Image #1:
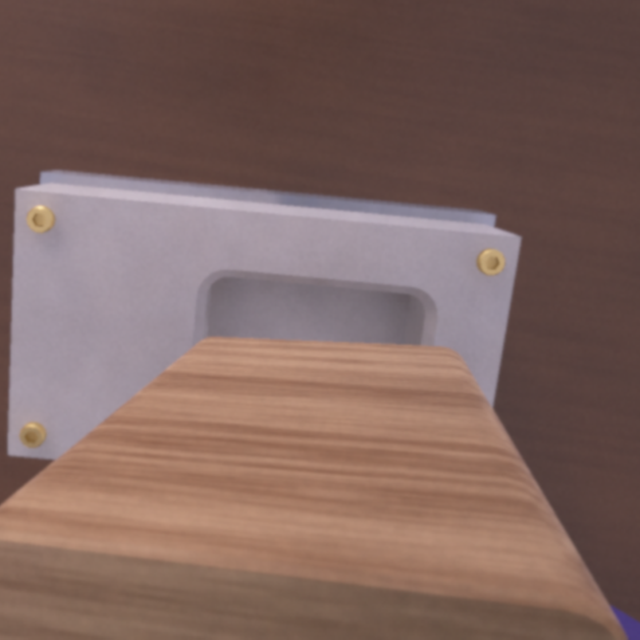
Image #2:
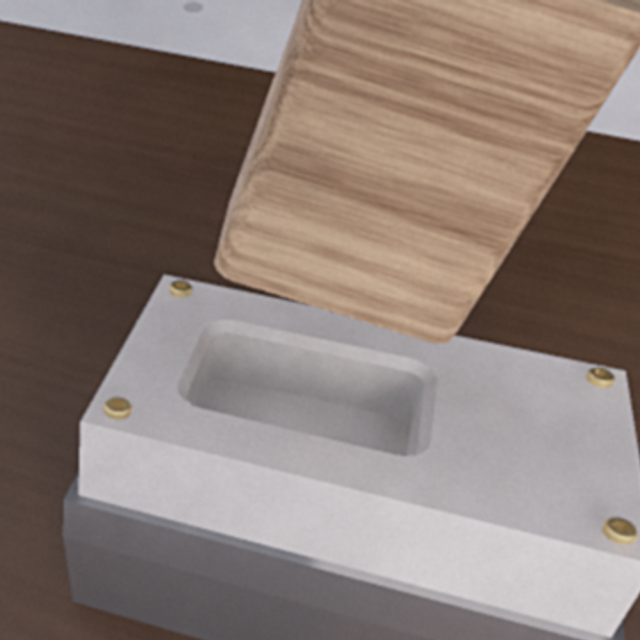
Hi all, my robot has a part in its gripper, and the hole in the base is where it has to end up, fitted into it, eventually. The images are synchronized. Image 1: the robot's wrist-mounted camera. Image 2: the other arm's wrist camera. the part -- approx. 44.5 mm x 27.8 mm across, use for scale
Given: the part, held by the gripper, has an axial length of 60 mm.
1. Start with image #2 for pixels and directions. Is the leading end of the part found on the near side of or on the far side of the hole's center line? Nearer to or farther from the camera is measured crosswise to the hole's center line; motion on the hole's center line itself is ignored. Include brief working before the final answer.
Image #2: leading end at (335, 268), hole at (309, 382)
Image #1: leading end at (323, 423), hole at (311, 354)
Let g be the gap along the axis, d the offset away from image #2's camera, and s the offset to the right in image #2
s ≈ 0.1 mm
In image #2 it looks 21.8 mm out along the axis: 0.81 g + 0.59 d = 21.8
In image #1 it looks 11.2 mm out along the axis: 0.35 g + 0.89 d - 0.29 s = 11.2
Solving: g = 24.8 mm, d = 2.8 mm
Answer: far side
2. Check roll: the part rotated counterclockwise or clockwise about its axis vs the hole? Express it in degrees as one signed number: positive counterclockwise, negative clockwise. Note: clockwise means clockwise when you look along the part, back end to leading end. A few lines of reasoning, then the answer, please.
Across its leading end, its midline runs from (224, 233) to (447, 303)
Matched to the hole, that would run from (226, 227) to (446, 310)
So it's rolled about 6° counterclockwise
Answer: +6
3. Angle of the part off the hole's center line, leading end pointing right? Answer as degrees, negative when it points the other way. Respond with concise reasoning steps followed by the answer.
Leading end at (335, 268)
30 mm back along its center line: (404, 125)
If it were straight, that would be at (371, 111)
The difference has a component of 35.6 px right
At about 6.22 px/mm, that's 35.6 / 6.22 = 5.7 mm
Its back end leans asin(5.7 / 30) = 11° that way, so its leading end points left
Answer: -11
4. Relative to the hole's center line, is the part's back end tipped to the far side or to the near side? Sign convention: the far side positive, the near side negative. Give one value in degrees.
-4
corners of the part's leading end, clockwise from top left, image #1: (195, 338), (463, 349), (460, 515), (197, 490)
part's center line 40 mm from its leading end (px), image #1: (290, 576)
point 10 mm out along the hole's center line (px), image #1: (316, 373)
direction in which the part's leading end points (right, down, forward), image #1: [0.20, -0.06, 0.98]
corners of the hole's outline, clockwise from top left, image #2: (216, 321), (428, 367), (418, 453), (182, 397)
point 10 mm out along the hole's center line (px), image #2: (318, 341)
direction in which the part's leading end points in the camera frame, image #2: [-0.20, 0.66, 0.72]
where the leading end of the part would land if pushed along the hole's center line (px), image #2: (311, 374)
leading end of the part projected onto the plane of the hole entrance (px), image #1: (310, 367)
